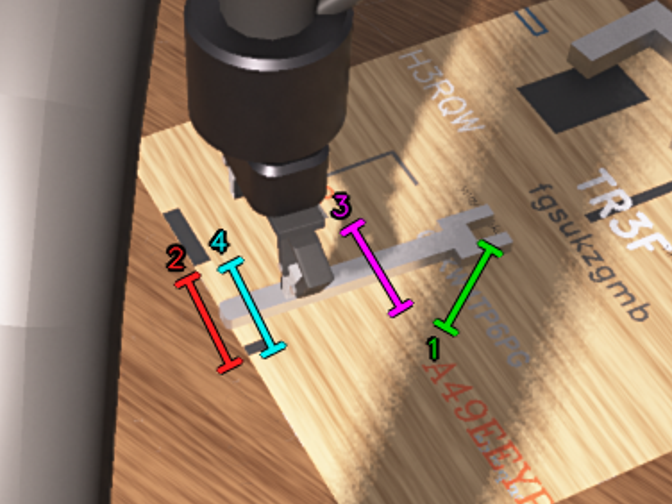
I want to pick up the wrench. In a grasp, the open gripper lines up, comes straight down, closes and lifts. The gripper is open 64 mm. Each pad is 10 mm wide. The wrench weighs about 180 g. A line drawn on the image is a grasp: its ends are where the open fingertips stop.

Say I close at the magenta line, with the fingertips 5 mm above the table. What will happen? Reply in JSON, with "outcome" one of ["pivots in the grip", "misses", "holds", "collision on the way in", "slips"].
{"outcome": "holds"}
